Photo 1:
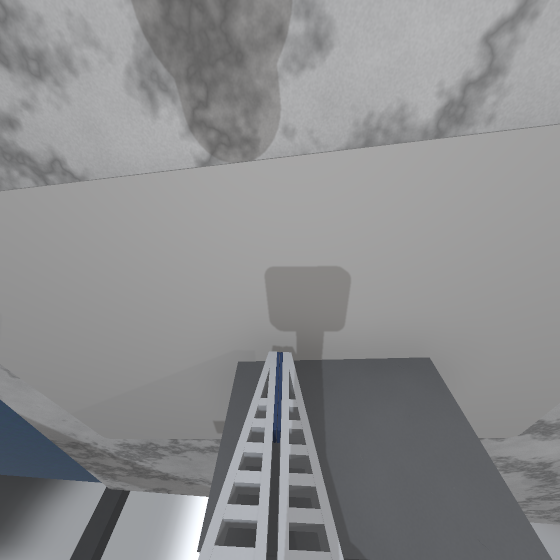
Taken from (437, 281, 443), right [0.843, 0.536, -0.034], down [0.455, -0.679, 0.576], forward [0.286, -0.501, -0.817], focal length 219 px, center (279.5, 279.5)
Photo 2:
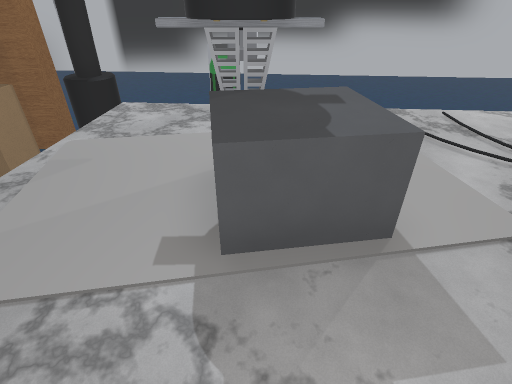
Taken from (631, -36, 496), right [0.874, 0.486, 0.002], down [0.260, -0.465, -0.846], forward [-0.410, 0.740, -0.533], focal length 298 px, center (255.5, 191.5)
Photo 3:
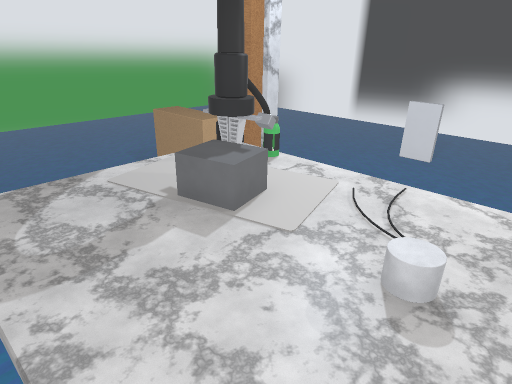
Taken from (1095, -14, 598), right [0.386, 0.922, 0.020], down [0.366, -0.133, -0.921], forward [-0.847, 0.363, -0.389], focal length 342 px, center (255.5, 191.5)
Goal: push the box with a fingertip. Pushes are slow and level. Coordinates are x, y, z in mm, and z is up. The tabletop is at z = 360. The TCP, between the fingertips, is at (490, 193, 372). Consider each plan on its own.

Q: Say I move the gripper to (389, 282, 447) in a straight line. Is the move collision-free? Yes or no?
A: Yes

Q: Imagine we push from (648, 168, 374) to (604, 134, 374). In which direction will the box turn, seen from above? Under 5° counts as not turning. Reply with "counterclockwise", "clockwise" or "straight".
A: clockwise

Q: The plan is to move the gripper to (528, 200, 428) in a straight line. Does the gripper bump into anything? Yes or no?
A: Yes

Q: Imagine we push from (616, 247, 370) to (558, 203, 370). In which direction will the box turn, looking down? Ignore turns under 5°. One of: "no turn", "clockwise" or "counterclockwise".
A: counterclockwise

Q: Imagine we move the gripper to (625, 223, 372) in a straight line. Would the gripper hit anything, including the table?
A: Yes.

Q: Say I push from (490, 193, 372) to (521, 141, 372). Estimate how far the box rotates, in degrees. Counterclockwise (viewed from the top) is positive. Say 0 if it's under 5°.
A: 19
